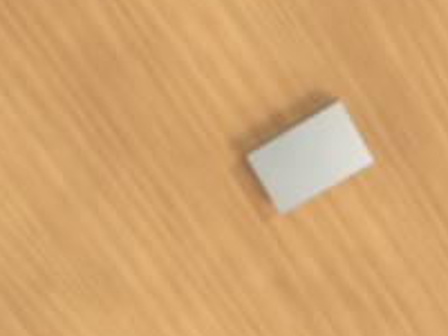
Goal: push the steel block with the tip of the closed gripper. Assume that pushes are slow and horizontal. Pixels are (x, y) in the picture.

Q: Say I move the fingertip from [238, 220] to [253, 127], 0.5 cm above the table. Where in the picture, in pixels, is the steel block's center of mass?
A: [309, 155]

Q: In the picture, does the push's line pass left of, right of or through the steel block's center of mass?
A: Left of it

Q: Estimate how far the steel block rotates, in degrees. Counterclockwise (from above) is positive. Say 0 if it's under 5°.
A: -29
